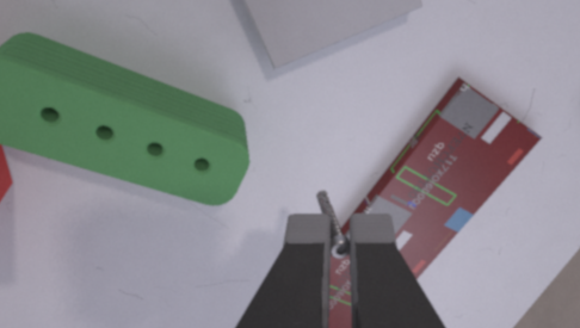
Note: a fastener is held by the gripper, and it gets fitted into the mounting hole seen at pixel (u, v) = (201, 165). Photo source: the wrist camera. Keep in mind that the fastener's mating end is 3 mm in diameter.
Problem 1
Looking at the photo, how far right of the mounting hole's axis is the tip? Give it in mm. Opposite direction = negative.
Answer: 28.3
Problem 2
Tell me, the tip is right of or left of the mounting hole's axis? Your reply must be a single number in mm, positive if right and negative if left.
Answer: 28.3
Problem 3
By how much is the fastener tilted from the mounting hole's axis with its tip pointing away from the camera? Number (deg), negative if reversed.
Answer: 0
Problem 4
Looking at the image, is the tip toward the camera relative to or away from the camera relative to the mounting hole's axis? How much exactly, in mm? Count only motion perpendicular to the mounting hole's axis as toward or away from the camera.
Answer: away, 6.0 mm
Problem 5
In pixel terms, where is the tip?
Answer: (322, 194)
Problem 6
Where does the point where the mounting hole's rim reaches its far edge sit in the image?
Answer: (203, 172)
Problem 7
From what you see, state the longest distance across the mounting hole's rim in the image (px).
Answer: 15 px
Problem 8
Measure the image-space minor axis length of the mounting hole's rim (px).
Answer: 13 px
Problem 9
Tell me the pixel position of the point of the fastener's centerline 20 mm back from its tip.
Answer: (339, 244)
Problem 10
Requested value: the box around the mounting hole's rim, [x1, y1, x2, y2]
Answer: [193, 159, 209, 172]
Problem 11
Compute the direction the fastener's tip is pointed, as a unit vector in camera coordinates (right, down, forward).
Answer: [-0.21, -0.51, 0.83]
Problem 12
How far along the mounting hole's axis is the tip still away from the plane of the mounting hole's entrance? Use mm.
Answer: 12.9 mm
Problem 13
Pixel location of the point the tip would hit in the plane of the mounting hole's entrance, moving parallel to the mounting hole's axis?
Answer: (313, 169)
